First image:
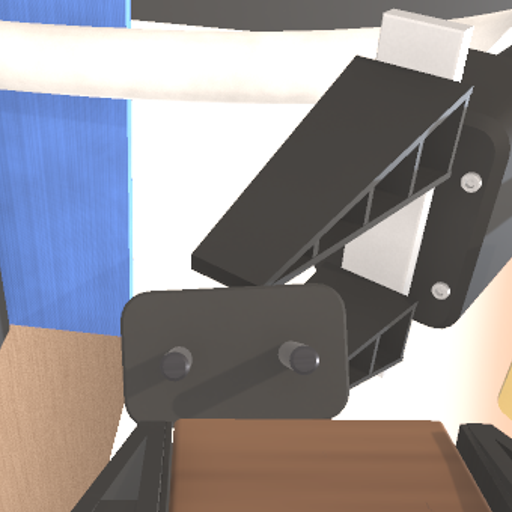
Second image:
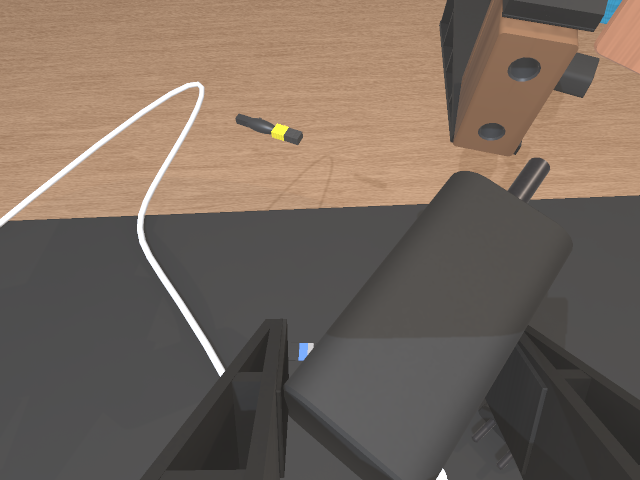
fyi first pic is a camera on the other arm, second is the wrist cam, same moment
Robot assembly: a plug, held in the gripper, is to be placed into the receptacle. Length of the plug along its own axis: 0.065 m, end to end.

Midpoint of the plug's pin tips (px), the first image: (239, 363)
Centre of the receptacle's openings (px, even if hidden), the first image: (305, 468)
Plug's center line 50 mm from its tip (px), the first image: (229, 347)
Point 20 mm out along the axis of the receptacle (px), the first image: (288, 388)
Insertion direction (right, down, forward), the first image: [0.01, 0.42, -0.91]
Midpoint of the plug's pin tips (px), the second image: (518, 189)
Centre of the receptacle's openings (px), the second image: (506, 103)
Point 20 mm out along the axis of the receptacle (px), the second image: (500, 177)
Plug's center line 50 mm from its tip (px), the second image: (389, 373)
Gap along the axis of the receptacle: 1.6 cm
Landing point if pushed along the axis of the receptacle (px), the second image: (521, 132)
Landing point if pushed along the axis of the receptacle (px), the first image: (246, 425)

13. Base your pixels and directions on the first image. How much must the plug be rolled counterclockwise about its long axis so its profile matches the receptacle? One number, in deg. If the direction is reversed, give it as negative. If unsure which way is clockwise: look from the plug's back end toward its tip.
3.6

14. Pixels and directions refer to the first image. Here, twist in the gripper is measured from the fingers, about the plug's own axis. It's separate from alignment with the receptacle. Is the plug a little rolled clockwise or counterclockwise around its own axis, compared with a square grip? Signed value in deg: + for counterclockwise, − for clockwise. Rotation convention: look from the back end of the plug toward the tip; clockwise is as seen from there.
-4.0

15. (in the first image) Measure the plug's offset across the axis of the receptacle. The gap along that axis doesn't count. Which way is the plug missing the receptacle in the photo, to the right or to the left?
It's missing it to the left.

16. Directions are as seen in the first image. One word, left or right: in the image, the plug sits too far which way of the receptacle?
left

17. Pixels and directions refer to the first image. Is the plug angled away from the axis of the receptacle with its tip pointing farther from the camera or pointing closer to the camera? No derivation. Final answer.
Closer

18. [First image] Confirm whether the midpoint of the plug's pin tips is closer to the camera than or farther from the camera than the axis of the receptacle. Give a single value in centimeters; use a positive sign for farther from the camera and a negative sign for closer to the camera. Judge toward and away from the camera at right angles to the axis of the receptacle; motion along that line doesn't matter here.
-0.8

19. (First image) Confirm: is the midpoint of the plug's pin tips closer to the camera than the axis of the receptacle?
Yes

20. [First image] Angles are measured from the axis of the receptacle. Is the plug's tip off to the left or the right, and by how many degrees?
The right, 3.7°

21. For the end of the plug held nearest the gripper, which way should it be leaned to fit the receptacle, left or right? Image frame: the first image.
right

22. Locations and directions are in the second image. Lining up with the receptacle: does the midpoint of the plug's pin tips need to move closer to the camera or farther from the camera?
Closer

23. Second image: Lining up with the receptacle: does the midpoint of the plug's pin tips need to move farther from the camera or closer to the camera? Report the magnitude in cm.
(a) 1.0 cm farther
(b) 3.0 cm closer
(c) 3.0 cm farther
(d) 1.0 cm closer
d
